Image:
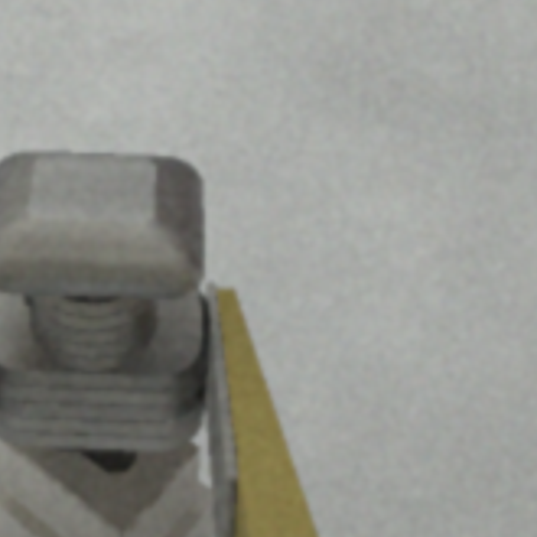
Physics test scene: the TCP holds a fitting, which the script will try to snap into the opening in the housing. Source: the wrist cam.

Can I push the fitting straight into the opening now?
No. Roll the fitting 37 deg clockwise, as seen from its back end. Then guide it straight in.

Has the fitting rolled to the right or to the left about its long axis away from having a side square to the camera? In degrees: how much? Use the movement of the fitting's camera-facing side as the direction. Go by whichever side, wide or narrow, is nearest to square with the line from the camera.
Left, 4 deg

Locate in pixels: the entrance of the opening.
(93, 437)

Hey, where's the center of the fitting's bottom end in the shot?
(93, 436)

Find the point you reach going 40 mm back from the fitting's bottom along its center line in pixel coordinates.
(93, 203)

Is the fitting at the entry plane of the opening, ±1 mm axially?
Yes

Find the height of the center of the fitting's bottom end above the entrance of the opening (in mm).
0.2 mm

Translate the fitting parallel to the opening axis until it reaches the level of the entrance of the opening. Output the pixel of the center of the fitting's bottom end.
(93, 437)

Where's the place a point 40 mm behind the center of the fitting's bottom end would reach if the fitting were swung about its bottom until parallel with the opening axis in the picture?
(93, 203)

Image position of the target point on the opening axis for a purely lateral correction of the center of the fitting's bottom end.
(93, 436)
